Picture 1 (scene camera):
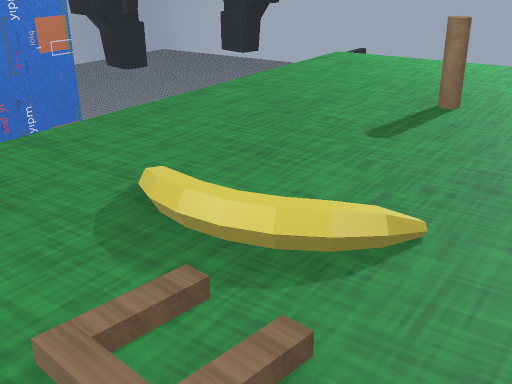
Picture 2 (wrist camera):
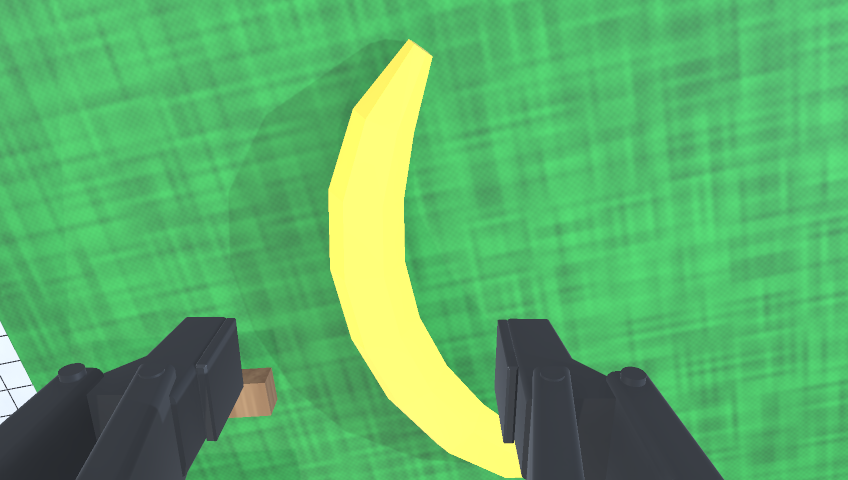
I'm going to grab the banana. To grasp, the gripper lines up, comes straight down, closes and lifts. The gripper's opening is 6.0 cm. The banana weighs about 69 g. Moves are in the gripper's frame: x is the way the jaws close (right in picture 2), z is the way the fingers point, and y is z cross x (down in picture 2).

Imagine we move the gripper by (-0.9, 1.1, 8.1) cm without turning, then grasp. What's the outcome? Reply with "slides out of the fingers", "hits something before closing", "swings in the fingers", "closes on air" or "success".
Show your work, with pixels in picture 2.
Open fingertips: (282, 264) and (447, 265)
Their height above the table: 0.9 cm
Way in: clear.
The fingers overlap it by 1.5 cm from their tips.
Width at the pads: 2.9 cm
Once gripped, the pads press on it about 5° from head-on.
Weight: about 69 g
Center of mass: (413, 318), 2.6 cm horizontally from the middle of where it's gripped
The pads can hold that.
Answer: success

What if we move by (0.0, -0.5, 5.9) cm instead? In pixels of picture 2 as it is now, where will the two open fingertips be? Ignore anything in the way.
(291, 241) and (478, 242)

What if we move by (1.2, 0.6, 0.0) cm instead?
(293, 373) and (545, 375)
